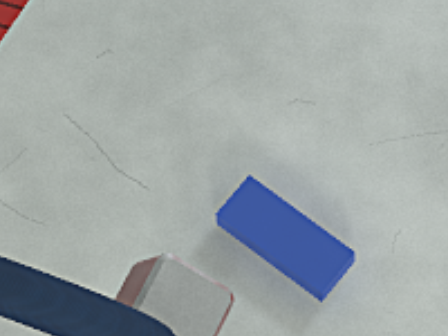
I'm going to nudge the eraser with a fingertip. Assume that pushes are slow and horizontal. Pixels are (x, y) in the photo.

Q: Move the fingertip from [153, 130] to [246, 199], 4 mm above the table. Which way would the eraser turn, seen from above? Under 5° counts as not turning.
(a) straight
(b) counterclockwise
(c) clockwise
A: a
